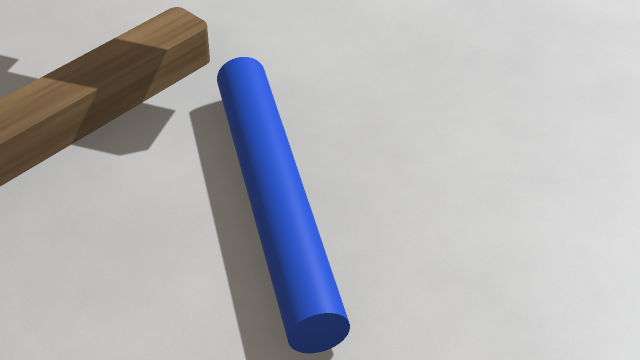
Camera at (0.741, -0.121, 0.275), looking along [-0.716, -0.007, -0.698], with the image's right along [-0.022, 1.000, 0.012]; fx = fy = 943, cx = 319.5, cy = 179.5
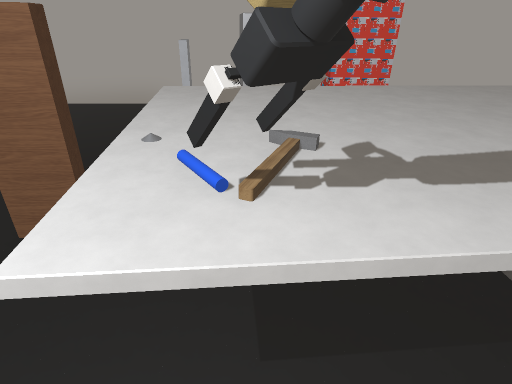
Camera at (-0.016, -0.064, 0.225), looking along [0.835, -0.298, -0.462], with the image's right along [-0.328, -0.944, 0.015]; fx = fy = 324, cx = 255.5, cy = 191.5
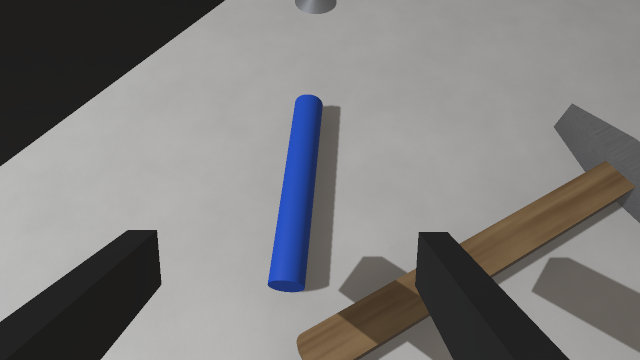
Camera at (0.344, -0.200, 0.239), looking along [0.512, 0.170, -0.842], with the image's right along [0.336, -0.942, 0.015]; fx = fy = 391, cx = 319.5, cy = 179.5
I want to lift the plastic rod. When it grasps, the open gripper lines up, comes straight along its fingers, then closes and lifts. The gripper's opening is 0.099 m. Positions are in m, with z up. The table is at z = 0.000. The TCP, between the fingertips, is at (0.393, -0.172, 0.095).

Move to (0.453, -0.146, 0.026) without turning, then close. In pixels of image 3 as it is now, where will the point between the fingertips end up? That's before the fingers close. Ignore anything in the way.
(291, 200)

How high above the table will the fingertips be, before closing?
0.026 m

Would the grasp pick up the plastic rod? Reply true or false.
false

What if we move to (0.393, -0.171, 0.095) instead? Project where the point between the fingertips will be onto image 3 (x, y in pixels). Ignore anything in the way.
(287, 256)

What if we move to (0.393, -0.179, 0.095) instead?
(307, 263)
